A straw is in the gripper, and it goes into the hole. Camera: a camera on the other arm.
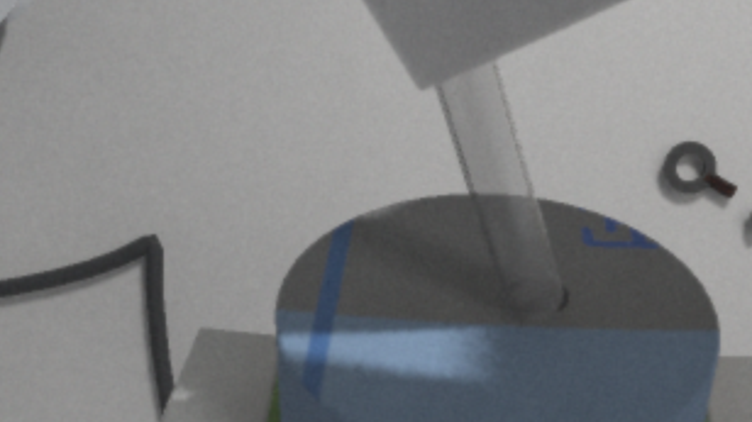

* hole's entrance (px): (537, 295)
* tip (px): (534, 298)
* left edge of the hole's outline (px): (505, 292)
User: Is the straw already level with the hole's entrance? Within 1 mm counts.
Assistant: yes
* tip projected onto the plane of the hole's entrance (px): (533, 307)
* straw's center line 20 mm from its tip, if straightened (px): (555, 89)
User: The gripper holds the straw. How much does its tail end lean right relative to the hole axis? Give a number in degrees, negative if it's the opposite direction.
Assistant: -15
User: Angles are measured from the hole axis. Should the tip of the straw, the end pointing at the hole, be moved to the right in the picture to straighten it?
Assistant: No
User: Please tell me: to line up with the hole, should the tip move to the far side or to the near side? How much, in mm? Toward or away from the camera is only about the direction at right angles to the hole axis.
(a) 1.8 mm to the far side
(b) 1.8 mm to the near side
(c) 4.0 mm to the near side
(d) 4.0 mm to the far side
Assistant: a
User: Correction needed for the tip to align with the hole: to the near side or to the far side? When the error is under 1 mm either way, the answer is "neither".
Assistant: far side
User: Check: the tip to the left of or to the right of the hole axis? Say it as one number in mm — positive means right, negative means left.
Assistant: -0.2
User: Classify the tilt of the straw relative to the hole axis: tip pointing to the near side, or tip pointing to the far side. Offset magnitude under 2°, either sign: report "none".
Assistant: far side
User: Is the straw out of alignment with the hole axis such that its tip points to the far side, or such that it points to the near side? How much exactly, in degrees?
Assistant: far side, 13°
